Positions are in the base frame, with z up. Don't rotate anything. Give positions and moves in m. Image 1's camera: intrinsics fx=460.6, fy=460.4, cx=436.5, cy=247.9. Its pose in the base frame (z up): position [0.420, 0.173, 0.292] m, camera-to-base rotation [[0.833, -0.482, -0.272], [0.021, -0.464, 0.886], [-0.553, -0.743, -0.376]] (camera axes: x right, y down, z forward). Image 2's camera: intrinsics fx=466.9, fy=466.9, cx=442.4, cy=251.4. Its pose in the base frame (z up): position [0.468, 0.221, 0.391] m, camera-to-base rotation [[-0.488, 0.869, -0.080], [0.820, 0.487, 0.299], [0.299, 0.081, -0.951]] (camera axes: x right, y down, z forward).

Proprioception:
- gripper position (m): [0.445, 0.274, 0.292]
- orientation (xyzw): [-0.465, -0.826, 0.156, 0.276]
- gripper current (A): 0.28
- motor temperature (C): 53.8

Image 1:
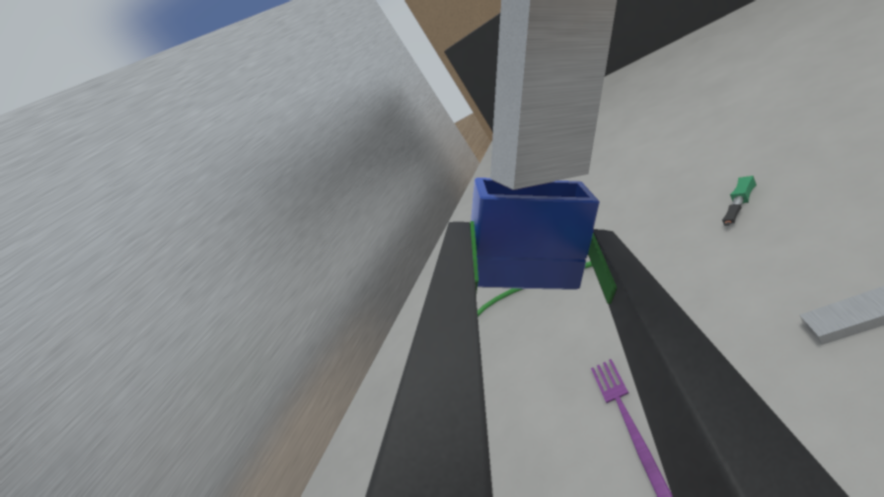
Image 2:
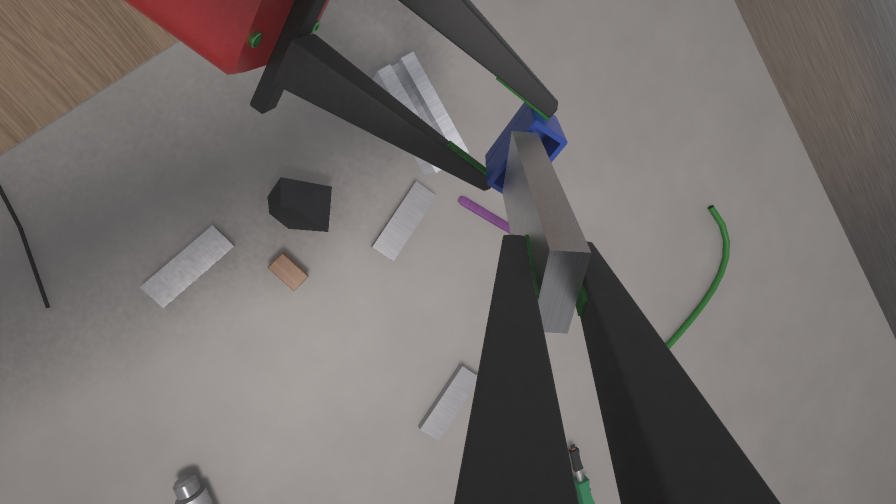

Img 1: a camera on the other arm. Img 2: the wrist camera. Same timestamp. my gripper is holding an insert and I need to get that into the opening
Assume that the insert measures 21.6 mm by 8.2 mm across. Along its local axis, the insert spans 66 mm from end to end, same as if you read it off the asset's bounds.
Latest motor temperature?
53.8 C
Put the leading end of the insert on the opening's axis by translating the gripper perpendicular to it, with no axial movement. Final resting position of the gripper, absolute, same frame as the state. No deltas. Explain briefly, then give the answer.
Now at [0.445, 0.274, 0.292]
Move by [0.000, 0.003, 0.000]
x: 0.445 + 0.000 = 0.445
y: 0.274 + 0.003 = 0.277
z: 0.292 + 0.000 = 0.292
Answer: [0.445, 0.277, 0.292]
